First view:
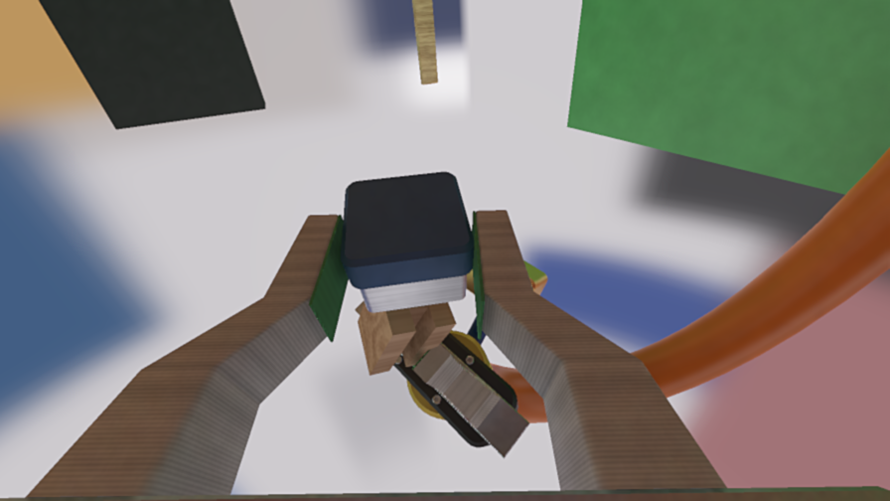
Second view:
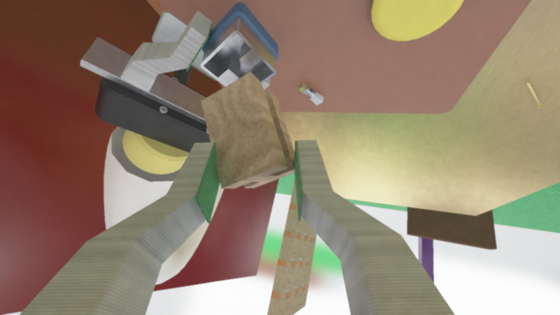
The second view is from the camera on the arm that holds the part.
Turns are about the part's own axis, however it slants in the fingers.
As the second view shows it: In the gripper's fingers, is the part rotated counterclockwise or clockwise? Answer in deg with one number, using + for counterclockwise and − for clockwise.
22

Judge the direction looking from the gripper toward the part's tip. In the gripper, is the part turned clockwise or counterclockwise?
counterclockwise

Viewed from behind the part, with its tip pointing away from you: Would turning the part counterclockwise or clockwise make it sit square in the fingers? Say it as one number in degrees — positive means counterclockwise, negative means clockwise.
-22

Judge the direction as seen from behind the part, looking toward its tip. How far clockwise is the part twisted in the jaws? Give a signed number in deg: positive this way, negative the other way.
-22
